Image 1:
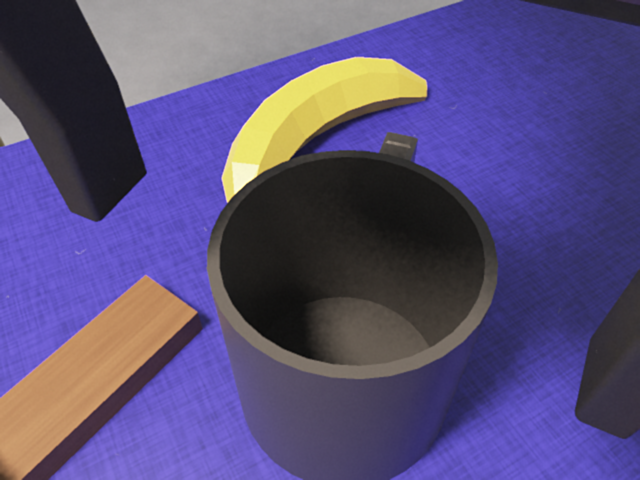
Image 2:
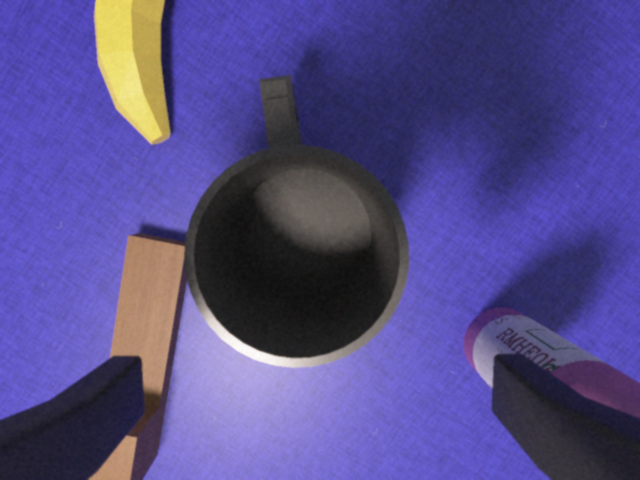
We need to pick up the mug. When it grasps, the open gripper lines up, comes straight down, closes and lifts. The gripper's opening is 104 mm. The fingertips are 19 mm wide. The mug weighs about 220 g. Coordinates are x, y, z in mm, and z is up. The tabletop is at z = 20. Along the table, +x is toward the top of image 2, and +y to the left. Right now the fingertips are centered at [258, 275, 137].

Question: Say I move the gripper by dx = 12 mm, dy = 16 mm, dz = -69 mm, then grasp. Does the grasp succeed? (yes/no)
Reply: yes
